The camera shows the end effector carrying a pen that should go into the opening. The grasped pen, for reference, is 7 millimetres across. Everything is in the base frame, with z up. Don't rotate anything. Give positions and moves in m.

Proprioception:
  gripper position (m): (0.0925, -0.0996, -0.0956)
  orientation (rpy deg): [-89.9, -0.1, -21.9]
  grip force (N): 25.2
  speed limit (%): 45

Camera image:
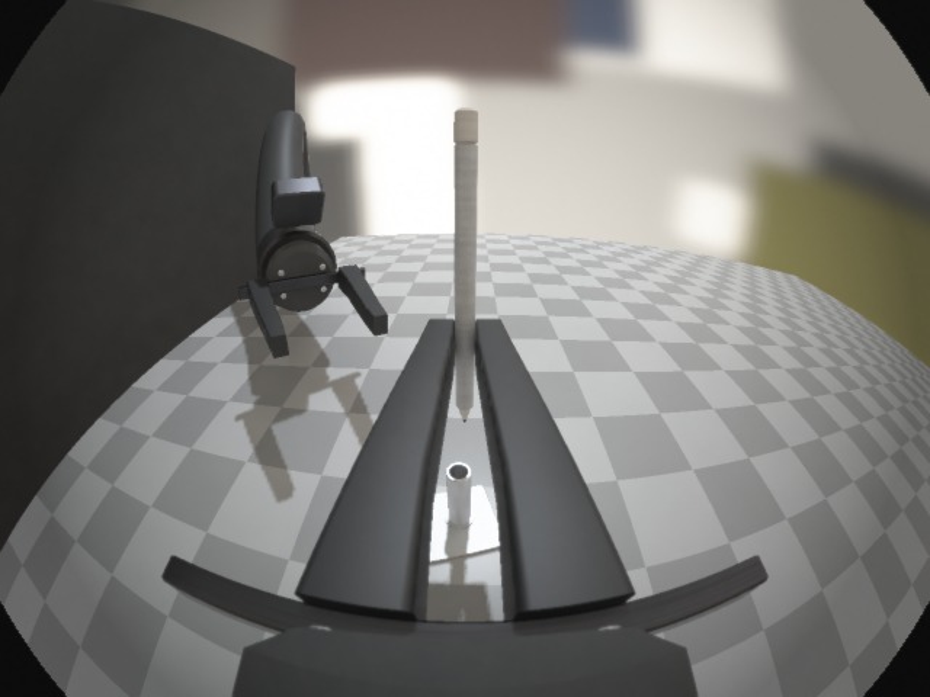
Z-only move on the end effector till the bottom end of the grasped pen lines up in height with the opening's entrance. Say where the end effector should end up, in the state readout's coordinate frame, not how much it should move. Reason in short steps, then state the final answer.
Now at (0.0925, -0.0996, -0.0956)
Move by (0.0000, 0.0000, -0.0203)
x: 0.0925 + 0.0000 = 0.0925
y: -0.0996 + 0.0000 = -0.0996
z: -0.0956 - 0.0203 = -0.1159
Answer: (0.0925, -0.0996, -0.1159)
